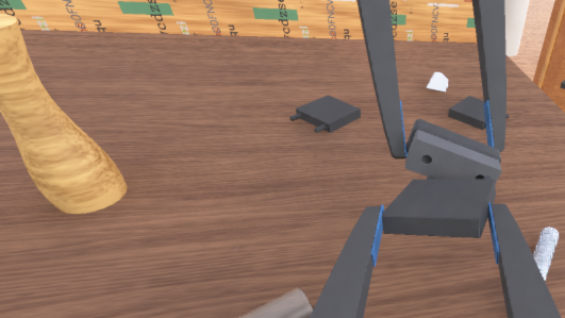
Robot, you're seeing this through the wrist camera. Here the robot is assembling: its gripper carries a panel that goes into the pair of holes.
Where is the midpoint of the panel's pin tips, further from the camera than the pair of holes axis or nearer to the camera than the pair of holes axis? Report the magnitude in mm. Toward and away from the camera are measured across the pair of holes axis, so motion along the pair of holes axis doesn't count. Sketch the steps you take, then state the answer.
Leading end at [458, 179], pair of holes at [453, 169]
Gap along the axis ≈ 4.8 mm
Pushed straight in, it lands at [458, 174]
Its miss has a component of 5.3 px further from the camera
Scale that way ≈ 1.6 px/mm
Offset = 5.3 / 1.6 = 3.3 mm
Final answer: Further, 3.3 mm
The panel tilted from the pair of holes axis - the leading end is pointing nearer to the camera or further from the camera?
Further
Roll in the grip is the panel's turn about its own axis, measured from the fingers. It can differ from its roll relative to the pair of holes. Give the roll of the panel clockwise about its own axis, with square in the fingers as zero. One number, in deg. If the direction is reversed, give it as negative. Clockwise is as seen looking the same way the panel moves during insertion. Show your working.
Across its leading end, its midline runs from [427, 179] to [491, 179]
Square in the fingers, that would run from [427, 176] to [491, 182]
So it's rolled about 6° anticlockwise
Final answer: -6
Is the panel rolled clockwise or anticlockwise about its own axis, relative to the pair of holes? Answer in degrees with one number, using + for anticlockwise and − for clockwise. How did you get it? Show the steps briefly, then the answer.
Across its leading end, its midline runs from [427, 179] to [491, 179]
Matched to the pair of holes, that would run from [429, 163] to [488, 195]
So it's rolled about 30° anticlockwise
Final answer: +30
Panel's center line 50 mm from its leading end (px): [430, 224]
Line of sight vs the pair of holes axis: 30 degrees
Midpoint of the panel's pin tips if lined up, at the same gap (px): [453, 174]
